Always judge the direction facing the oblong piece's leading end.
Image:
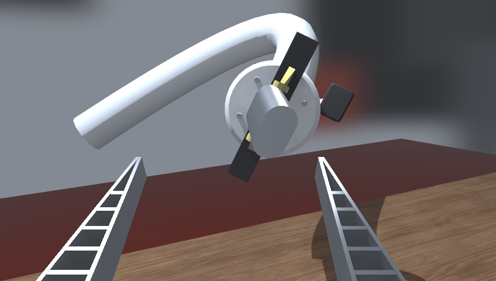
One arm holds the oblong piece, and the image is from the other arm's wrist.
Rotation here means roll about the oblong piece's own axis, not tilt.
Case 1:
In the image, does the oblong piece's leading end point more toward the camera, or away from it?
Toward
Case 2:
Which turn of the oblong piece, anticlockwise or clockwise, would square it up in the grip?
Clockwise
